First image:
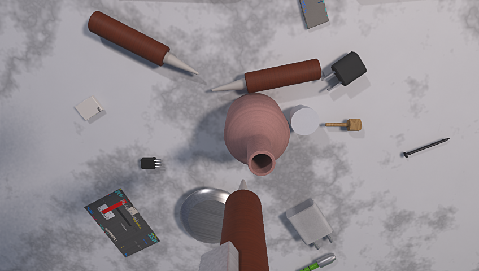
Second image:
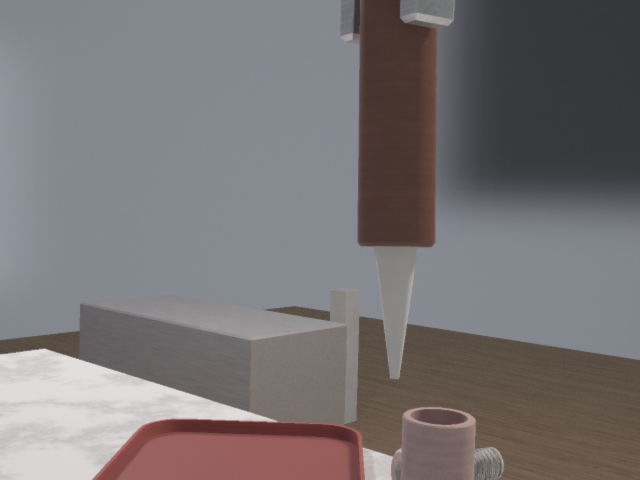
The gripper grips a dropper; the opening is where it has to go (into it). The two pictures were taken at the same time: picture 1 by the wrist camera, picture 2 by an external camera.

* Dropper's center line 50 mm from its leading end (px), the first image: (243, 218)
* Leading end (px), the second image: (394, 378)
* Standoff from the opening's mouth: 12.4 mm
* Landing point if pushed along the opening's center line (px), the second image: (393, 422)
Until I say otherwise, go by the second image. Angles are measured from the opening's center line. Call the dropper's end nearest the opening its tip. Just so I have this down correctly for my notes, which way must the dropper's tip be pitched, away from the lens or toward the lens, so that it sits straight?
Away
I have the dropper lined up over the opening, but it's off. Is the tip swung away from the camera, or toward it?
Toward the camera.
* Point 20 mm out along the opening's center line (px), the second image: (441, 346)
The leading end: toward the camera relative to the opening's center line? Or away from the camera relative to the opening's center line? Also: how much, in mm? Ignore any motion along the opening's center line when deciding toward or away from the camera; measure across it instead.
Toward, 9.3 mm
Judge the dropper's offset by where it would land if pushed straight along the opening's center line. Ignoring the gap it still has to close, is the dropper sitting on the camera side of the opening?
Yes
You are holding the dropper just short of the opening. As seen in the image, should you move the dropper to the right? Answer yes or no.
Yes
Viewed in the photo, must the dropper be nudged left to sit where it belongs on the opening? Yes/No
No
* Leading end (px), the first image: (243, 180)
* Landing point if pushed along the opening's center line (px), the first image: (243, 172)
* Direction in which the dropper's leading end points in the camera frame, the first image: [0.01, -0.25, 0.97]
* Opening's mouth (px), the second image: (438, 416)
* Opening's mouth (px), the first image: (261, 163)
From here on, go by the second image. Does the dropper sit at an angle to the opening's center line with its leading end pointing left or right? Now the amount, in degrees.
Right, 1.3°
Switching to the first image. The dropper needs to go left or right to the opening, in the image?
Right
